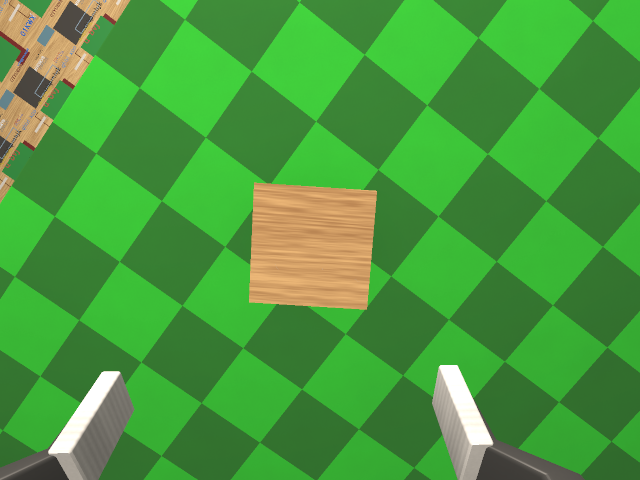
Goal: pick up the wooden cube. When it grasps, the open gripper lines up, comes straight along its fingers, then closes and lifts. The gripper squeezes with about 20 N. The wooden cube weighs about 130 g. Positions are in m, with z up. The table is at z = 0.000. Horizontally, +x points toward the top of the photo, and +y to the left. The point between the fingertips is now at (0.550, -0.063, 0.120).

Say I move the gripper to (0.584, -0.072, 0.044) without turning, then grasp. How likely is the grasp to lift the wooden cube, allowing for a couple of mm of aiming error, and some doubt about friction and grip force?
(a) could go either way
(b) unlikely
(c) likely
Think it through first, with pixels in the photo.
Open fingertips: (215, 254) and (407, 250)
Their height above the table: 0.044 m
Way in: clear.
The fingers overlap it by 0.019 m from their tips.
Width at the pads: 0.061 m
Once gripped, the pads press on it about 5° from head-on.
Weight: about 130 g
Center of mass: (312, 240)
The pads can hold that.
Answer: c

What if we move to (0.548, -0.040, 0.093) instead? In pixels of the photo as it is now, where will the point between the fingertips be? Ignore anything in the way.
(233, 357)

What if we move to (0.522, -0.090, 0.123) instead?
(360, 469)
